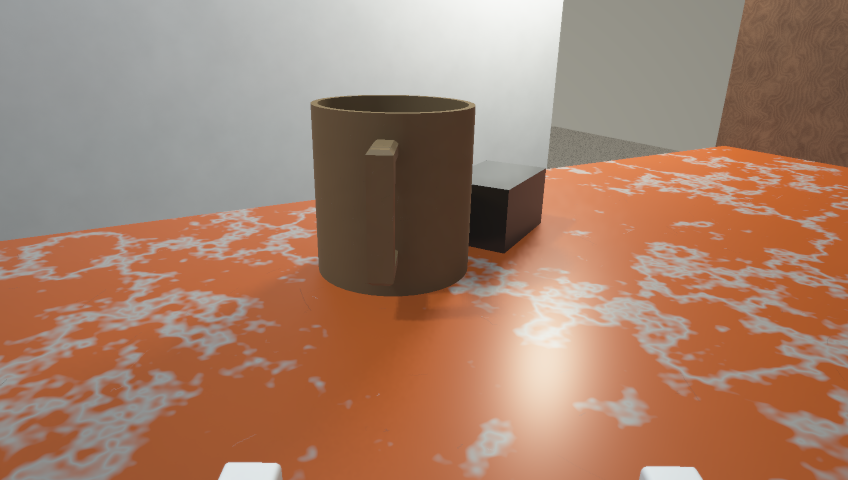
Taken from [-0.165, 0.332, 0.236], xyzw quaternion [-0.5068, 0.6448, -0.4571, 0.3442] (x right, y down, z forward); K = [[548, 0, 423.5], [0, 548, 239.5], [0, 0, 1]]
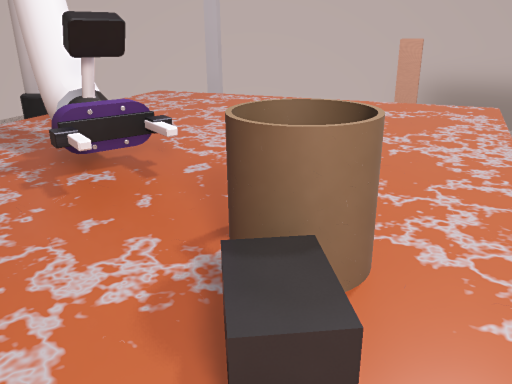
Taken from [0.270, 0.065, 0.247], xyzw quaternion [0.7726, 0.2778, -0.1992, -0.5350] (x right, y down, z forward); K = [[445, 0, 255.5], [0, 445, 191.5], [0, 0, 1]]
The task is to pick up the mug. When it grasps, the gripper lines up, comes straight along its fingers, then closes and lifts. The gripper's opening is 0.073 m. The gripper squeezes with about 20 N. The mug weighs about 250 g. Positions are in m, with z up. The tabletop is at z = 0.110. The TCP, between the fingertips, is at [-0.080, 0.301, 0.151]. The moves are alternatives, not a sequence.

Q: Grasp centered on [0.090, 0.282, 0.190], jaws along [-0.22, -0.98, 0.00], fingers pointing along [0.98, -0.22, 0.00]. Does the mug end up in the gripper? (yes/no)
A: yes

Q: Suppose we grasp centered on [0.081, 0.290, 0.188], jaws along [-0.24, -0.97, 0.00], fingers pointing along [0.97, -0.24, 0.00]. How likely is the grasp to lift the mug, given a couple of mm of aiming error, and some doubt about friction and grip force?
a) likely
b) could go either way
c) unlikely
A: a

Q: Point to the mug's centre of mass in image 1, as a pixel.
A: [392, 203]

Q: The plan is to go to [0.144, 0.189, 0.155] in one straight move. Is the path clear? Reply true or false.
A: false

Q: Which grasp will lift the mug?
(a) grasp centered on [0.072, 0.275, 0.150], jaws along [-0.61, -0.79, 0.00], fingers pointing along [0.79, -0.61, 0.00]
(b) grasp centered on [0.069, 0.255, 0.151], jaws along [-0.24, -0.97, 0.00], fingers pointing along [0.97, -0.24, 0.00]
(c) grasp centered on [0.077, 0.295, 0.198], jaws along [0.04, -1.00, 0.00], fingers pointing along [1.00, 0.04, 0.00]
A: (a)
